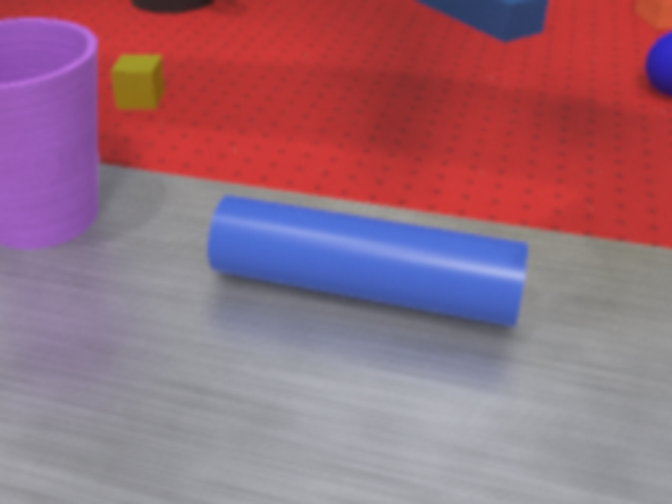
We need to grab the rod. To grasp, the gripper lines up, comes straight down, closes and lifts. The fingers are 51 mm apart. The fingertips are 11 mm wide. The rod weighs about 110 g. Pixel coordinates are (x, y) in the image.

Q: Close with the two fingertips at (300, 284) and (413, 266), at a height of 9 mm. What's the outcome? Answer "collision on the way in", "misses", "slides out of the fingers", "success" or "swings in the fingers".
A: collision on the way in
